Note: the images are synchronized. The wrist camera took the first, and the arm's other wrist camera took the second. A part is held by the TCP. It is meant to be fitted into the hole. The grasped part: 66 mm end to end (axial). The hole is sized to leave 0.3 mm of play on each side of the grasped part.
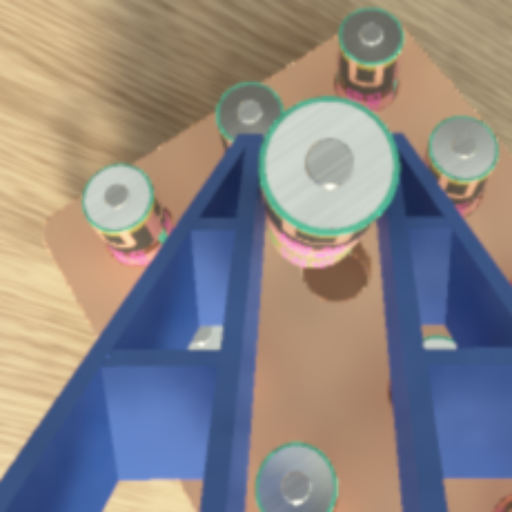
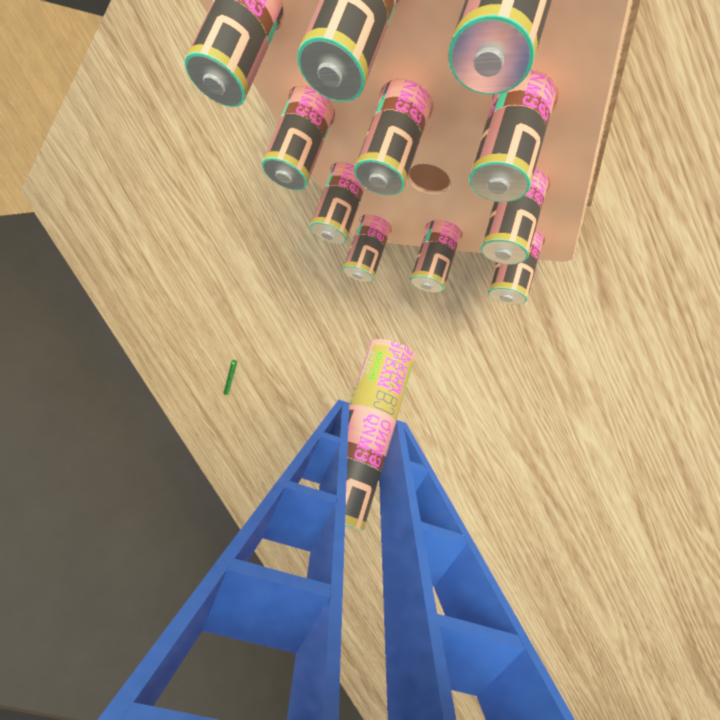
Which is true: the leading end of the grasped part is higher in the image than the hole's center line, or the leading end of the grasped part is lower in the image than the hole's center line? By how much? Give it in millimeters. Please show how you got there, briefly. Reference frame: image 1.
Tip at (313, 219), hole at (336, 266)
Gap along the axis ≈ 80.9 mm
Pushed straight in, it lands at (316, 304)
Its miss has a component of 38.3 px down in the image
Scale that way ≈ 3.68 px/mm
Offset = 38.3 / 3.68 = 10.4 mm
Answer: 10.4 mm lower
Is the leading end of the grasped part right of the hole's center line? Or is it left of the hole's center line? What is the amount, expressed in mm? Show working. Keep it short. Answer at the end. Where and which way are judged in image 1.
Tip at (313, 219), hole at (336, 266)
Gap along the axis ≈ 80.9 mm
Pushed straight in, it lands at (316, 304)
Its miss has a component of 20.4 px left
Scale that way ≈ 3.62 px/mm
Offset = 20.4 / 3.62 = 5.6 mm
Answer: 5.6 mm left
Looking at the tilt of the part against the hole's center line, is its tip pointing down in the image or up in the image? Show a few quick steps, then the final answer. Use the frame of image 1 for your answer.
Tip at (313, 219)
50 mm back along its center line: (324, 181)
If it were straight, that would be at (310, 123)
The difference has a component of 56.4 px down in the image
At about 6.45 px/mm, that's 56.4 / 6.45 = 8.7 mm
Its back end leans asin(8.7 / 50) = 10° that way, so its tip points up in the image
Answer: Up
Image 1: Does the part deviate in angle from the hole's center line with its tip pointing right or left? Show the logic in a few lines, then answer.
Tip at (313, 219)
50 mm back along its center line: (324, 181)
If it were straight, that would be at (310, 123)
The difference has a component of 13.9 px right
At about 6.81 px/mm, that's 13.9 / 6.81 = 2.0 mm
Its back end leans asin(2.0 / 50) = 2° that way, so its tip points left
Answer: Left
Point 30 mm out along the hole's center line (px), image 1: (337, 237)
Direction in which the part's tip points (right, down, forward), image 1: [-0.03, 0.31, 0.95]
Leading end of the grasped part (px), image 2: (392, 350)
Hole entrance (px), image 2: (428, 179)
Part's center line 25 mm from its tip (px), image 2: (373, 410)
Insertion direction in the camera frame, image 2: [0.31, -0.93, 0.18]
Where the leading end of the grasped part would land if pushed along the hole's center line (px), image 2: (449, 172)
